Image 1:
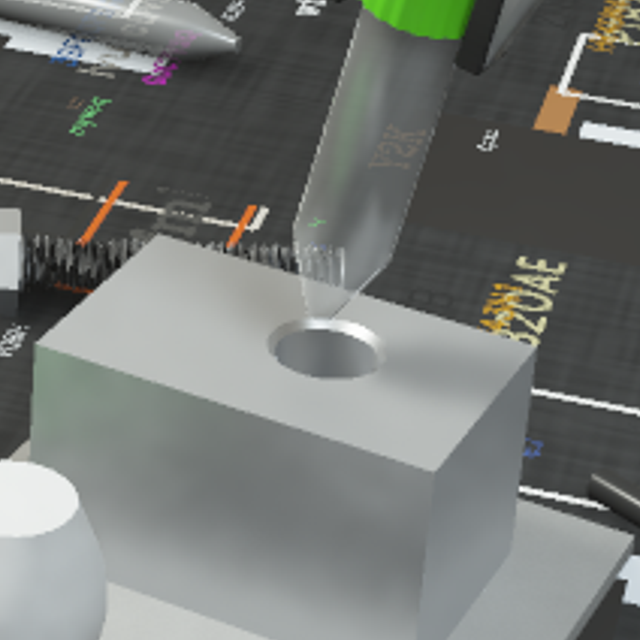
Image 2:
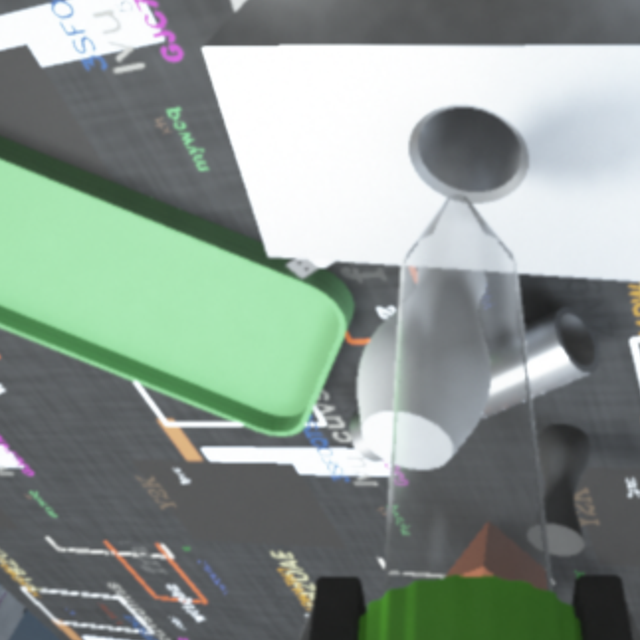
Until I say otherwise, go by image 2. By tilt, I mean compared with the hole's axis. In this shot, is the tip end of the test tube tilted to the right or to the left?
It's tilted to the left.

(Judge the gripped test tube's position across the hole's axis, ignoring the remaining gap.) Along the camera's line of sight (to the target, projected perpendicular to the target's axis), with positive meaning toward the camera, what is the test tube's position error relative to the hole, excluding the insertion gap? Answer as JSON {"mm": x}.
{"mm": -5}
